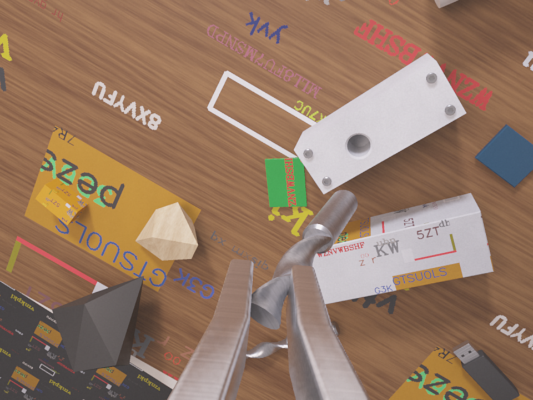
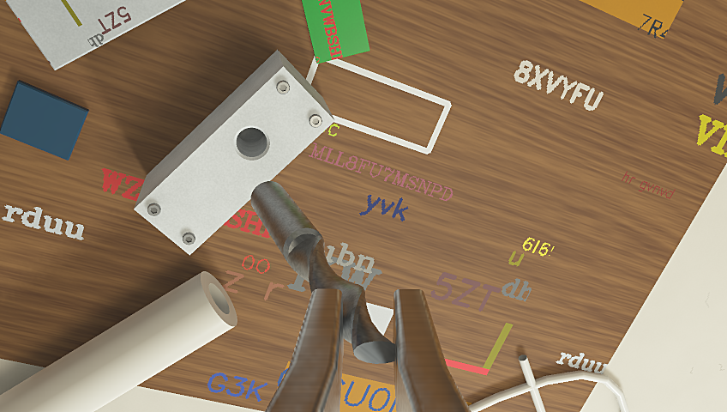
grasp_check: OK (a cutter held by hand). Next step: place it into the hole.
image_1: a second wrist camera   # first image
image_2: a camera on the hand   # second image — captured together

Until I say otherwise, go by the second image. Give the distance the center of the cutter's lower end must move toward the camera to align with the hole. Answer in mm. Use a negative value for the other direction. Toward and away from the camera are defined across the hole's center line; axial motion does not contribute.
-4.0
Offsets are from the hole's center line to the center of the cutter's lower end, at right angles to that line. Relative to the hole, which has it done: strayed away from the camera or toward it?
toward
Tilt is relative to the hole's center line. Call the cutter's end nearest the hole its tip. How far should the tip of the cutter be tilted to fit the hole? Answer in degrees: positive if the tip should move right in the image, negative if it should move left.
+12°
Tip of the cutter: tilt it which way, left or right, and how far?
12° to the right
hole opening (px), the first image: [358, 146]
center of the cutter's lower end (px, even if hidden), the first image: [344, 201]
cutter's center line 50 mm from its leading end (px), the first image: [304, 256]
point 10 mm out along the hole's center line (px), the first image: [358, 151]
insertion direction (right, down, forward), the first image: [0.19, -0.37, 0.91]
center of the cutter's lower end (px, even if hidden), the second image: [267, 197]
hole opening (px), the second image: [251, 143]
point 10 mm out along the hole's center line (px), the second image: [252, 151]
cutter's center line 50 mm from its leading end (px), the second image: [321, 272]
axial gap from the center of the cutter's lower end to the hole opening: 68.2 mm
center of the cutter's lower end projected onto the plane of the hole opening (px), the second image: [260, 132]
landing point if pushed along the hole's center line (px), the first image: [350, 152]
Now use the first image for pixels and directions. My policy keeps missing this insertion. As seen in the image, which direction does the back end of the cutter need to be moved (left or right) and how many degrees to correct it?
Right, 12 degrees
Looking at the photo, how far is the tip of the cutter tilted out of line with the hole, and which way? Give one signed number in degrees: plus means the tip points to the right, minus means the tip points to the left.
12°
